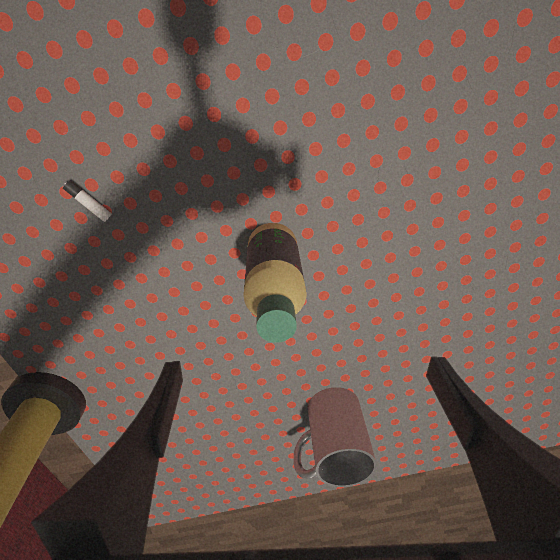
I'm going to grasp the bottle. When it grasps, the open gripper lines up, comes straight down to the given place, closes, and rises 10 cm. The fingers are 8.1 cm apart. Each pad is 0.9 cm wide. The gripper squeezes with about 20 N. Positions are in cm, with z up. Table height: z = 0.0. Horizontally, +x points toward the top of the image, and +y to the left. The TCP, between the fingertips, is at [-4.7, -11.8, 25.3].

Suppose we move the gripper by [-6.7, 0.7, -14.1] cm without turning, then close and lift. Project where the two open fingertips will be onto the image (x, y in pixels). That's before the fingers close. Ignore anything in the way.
[219, 303] and [329, 302]

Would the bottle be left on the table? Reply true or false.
false

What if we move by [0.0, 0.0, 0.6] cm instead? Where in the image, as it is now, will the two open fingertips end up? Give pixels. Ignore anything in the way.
[178, 384] and [435, 379]

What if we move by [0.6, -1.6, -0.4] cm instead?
[232, 347] and [475, 343]
